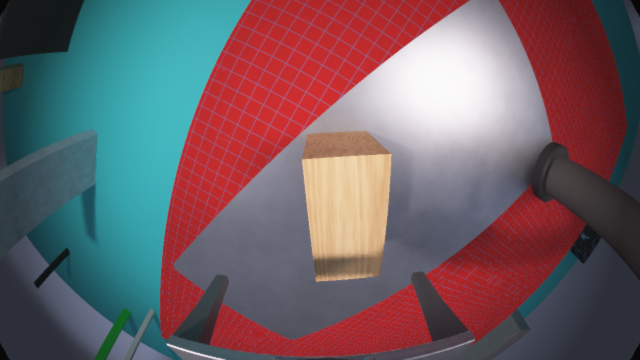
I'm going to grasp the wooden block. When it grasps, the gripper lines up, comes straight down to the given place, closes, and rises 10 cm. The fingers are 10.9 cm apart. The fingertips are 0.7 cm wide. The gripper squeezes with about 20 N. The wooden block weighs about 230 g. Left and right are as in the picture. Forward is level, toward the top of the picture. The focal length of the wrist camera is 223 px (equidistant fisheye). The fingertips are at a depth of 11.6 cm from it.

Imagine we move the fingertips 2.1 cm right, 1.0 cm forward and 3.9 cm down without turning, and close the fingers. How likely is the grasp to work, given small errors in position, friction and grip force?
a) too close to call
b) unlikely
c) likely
a

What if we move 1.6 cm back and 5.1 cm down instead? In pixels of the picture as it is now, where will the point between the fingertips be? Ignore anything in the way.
(319, 246)

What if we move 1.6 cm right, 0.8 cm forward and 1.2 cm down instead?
(347, 257)

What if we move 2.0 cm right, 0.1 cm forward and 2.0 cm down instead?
(351, 256)

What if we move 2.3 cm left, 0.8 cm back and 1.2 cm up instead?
(277, 306)

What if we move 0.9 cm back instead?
(319, 292)

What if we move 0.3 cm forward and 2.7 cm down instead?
(319, 248)

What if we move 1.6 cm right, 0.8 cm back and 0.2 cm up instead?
(346, 293)
